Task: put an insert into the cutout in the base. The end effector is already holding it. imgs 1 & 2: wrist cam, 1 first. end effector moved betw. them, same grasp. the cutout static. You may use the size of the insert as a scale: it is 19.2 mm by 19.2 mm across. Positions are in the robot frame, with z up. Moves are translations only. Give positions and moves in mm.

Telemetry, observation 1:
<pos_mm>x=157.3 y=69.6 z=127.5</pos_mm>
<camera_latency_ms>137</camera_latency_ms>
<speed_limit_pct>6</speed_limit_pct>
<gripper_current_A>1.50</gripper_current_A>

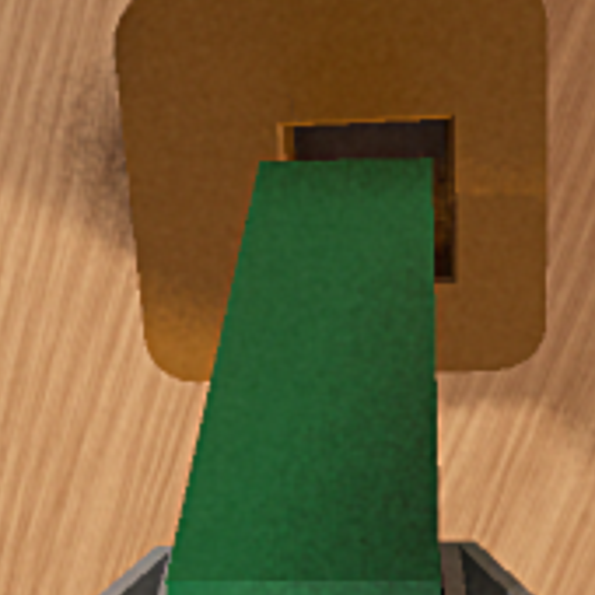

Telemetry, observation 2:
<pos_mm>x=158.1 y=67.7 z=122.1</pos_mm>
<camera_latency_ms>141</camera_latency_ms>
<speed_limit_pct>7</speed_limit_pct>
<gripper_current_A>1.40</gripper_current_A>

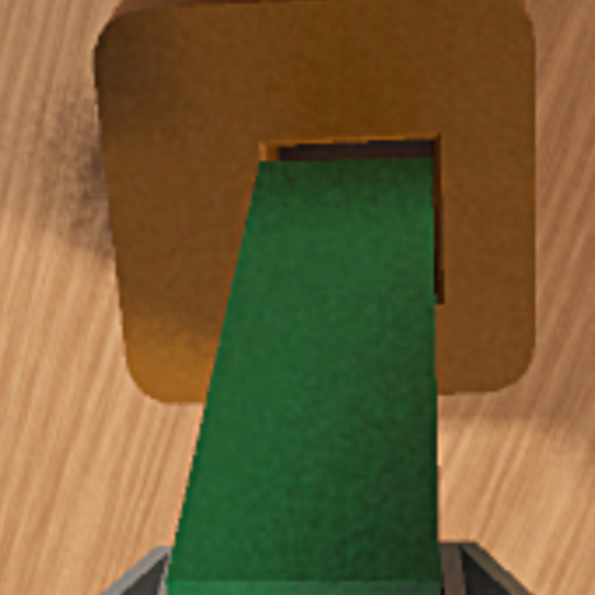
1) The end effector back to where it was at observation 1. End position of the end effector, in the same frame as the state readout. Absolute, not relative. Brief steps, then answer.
Now at x=158.1 y=67.7 z=122.1
Move by x=-0.8 y=1.9 z=5.4
x: 158.1 - 0.8 = 157.3
y: 67.7 + 1.9 = 69.6
z: 122.1 + 5.4 = 127.5
=> x=157.3 y=69.6 z=127.5
